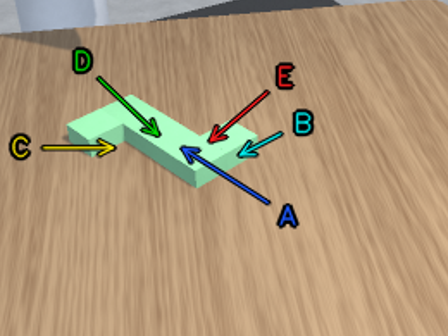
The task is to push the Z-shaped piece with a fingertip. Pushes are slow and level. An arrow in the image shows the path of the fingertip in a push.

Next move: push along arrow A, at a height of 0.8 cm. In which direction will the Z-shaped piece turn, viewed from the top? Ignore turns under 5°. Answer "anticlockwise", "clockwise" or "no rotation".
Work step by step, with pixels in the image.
The push goes from (268, 202) to (183, 148).
In the image, it goes mostly left.
The center of mass is at (161, 138).
The push's line passes through the center of mass.
Pushing left, through the center of mass, slides it with almost no turn.
Answer: no rotation
